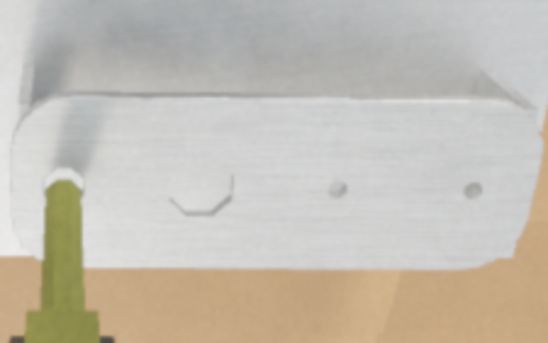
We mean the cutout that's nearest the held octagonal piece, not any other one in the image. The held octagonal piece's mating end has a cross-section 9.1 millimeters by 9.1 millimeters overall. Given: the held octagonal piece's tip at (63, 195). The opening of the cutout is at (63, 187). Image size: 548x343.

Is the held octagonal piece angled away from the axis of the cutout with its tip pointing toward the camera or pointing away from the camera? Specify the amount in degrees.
0°
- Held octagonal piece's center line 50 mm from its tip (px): (62, 303)
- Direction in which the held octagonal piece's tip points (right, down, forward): [-0.02, -0.43, 0.90]
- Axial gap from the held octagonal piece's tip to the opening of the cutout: 4.4 mm
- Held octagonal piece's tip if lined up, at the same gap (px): (63, 195)
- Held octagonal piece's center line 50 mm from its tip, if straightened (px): (62, 304)
